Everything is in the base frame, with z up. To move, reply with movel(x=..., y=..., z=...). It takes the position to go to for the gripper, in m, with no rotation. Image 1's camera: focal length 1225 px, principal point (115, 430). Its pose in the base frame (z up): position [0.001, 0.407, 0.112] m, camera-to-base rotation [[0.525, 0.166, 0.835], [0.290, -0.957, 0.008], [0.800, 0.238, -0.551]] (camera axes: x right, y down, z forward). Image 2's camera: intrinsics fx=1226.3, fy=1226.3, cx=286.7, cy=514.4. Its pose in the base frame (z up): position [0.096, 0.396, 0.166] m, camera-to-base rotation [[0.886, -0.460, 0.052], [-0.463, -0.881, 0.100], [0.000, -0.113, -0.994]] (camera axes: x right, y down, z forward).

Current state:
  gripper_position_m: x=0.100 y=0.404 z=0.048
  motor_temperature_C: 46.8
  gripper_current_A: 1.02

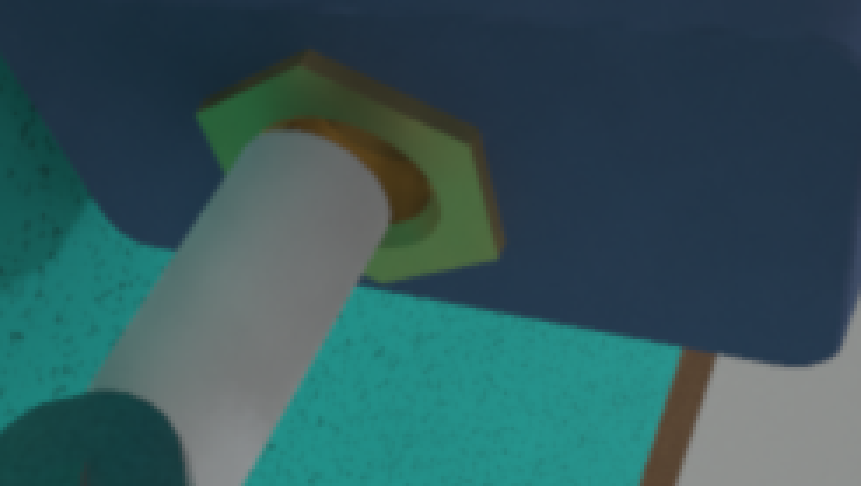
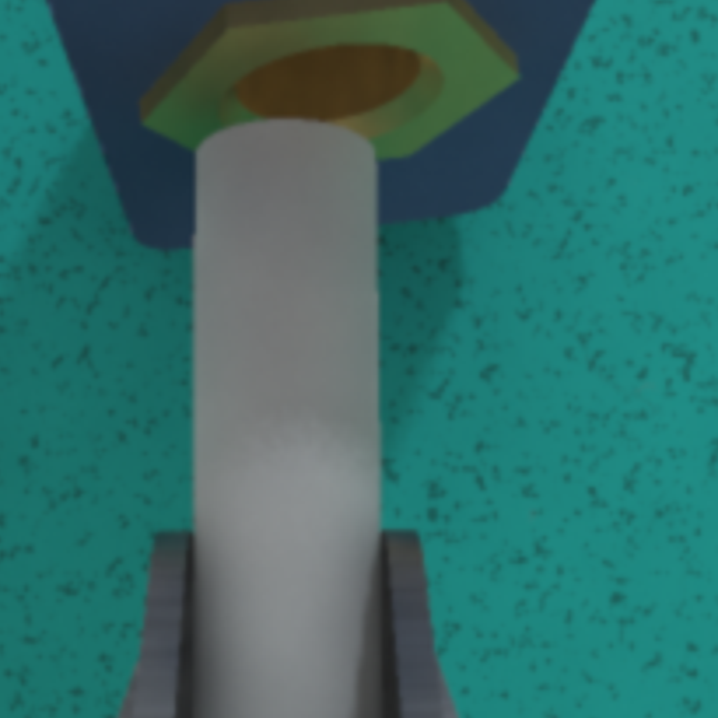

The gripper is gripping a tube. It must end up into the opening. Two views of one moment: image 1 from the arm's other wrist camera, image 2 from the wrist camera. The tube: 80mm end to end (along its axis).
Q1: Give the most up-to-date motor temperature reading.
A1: 46.8 C
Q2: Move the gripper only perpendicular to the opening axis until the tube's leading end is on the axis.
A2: movel(x=0.105, y=0.402, z=0.048)
